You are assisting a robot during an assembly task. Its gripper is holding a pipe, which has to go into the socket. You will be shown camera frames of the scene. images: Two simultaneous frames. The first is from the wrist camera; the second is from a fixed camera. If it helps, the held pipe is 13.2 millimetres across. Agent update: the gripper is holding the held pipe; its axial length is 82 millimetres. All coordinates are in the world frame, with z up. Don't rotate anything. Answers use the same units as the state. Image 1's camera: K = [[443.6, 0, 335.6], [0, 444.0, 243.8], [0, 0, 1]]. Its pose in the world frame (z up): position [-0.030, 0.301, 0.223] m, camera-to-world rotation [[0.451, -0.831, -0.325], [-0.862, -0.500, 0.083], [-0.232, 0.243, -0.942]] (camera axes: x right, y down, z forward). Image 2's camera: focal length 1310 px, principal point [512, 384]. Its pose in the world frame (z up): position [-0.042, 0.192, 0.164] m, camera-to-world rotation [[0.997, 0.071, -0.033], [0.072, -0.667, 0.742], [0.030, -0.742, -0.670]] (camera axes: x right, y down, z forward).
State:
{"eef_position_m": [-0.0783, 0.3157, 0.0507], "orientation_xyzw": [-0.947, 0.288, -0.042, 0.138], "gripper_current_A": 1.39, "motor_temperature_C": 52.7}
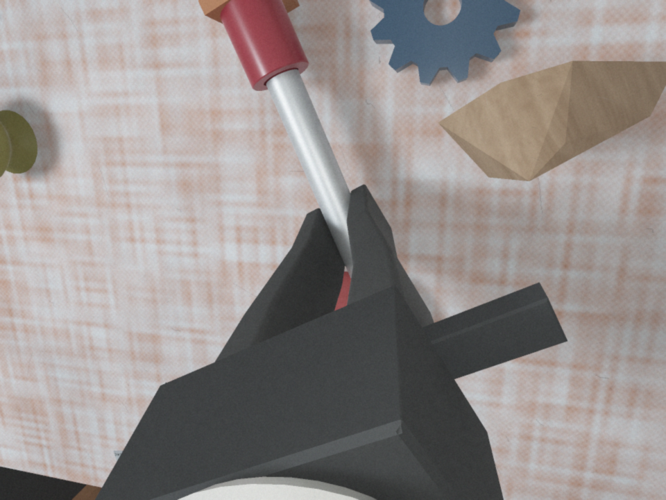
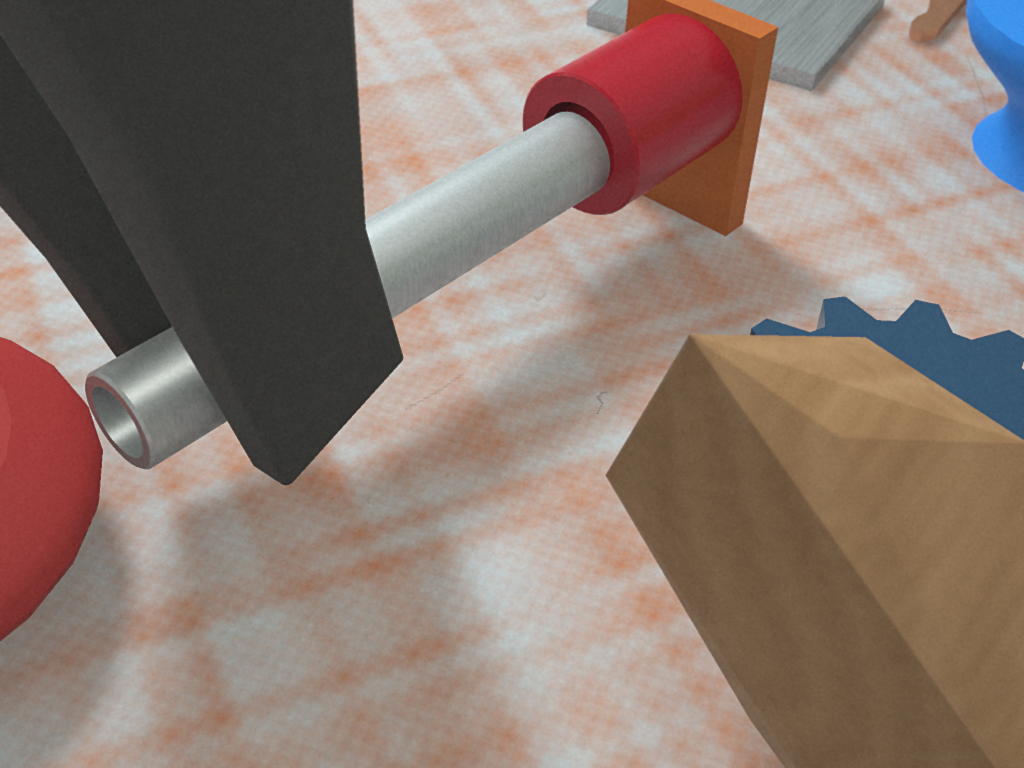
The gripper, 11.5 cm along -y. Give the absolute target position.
[-0.0783, 0.2007, 0.0507]
